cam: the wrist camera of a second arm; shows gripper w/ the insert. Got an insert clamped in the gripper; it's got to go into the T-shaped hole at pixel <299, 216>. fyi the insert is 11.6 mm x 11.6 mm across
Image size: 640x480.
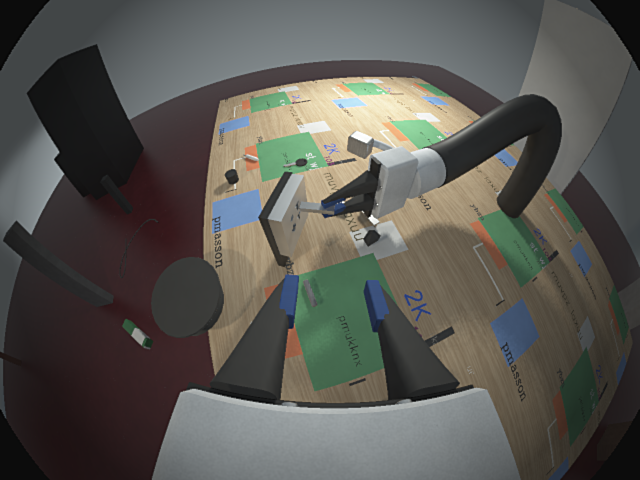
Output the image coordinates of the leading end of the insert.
(300, 207)

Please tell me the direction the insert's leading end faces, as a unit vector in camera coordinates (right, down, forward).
[-0.99, -0.11, 0.11]

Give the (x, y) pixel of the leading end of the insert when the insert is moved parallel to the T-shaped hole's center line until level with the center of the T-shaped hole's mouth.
(299, 207)

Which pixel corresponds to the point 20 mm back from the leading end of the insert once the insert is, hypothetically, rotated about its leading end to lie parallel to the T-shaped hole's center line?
(315, 210)

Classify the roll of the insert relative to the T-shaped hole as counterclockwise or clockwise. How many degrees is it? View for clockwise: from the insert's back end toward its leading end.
Unclear from this view: probably between 36° clockwise and 17° counterclockwise. A closer look or another angle would help.

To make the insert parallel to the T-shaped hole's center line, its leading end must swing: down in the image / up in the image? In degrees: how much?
5° up

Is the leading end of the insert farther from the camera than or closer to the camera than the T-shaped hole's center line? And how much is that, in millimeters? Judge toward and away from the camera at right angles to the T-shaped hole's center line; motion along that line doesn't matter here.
Unclear from this view: somewhere between 13.0 mm closer and 6.0 mm farther. A closer look or another angle would help.
